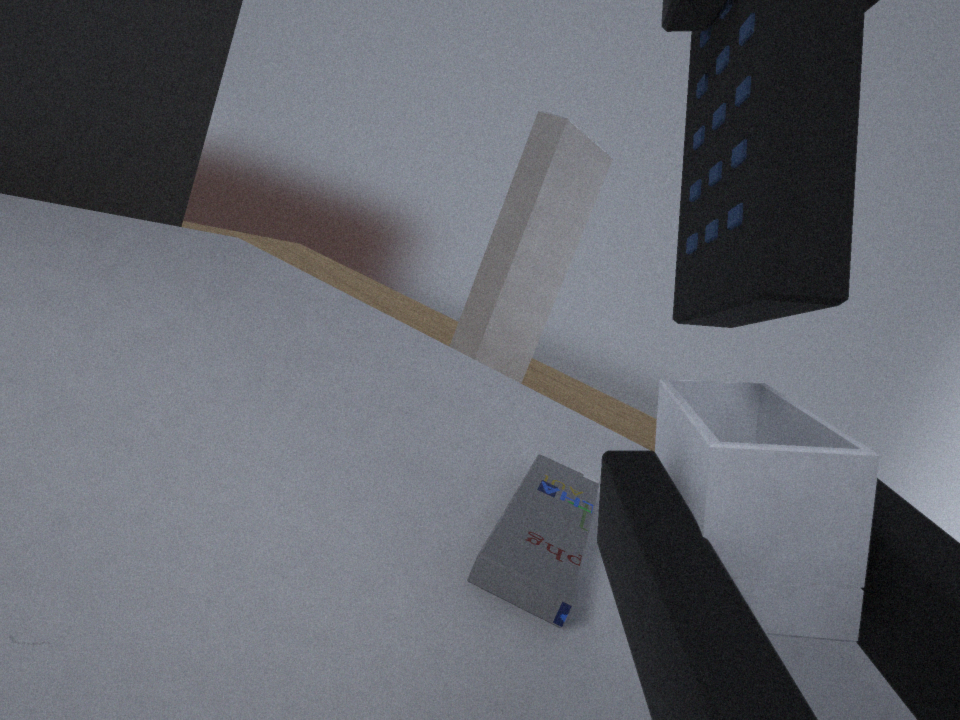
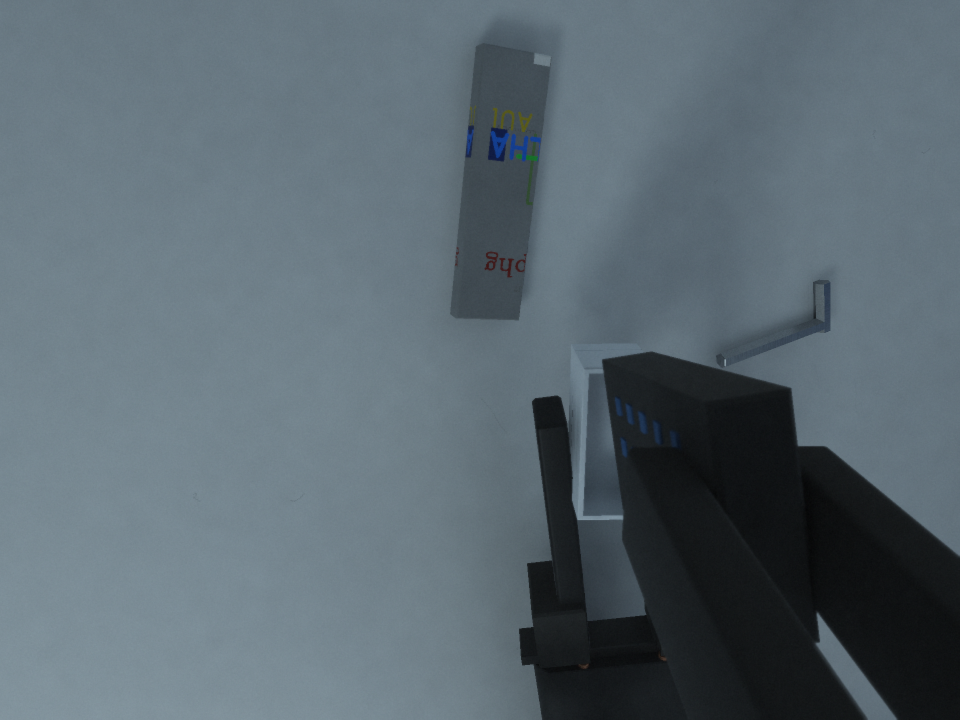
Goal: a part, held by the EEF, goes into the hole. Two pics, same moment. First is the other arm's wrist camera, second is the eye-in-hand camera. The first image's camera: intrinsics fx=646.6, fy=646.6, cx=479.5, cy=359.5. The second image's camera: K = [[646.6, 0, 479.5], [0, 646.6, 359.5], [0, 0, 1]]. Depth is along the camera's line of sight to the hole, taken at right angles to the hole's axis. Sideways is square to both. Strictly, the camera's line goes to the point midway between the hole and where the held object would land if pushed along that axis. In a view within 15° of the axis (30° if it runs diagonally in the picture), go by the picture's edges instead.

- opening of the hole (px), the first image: (744, 407)
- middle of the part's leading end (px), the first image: (744, 316)
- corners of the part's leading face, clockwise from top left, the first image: (677, 323), (762, 299), (838, 305), (731, 328)
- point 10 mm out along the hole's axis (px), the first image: (748, 355)
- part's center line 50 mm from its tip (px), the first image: (759, 77)
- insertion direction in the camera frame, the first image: [-0.02, 0.99, 0.15]
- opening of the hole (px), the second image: (616, 446)
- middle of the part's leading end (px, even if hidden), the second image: (636, 430)
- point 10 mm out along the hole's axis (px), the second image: (622, 459)
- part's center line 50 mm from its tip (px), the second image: (695, 473)
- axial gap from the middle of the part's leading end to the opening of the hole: 16 mm
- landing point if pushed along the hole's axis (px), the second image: (624, 411)
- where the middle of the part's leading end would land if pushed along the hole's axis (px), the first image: (738, 394)
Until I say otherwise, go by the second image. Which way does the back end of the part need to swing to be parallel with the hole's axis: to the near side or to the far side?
far side
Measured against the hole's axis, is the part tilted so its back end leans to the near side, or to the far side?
near side
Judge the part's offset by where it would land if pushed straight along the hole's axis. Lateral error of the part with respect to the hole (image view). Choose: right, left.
Right
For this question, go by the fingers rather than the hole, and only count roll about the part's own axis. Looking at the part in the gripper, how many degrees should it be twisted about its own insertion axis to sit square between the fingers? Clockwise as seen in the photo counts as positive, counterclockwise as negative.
8°
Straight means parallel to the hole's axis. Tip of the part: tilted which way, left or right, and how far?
7° to the left
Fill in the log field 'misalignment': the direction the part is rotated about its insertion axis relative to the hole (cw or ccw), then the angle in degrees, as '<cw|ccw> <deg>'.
ccw 8
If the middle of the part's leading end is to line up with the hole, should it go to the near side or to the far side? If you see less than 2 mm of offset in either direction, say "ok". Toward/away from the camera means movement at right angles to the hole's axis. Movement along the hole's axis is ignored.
far side
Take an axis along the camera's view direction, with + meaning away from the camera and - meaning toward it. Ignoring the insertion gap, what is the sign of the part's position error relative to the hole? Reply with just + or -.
-
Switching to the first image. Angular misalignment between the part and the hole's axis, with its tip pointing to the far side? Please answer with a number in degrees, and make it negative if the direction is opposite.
-11
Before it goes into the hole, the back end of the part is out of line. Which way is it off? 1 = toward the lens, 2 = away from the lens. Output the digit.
2
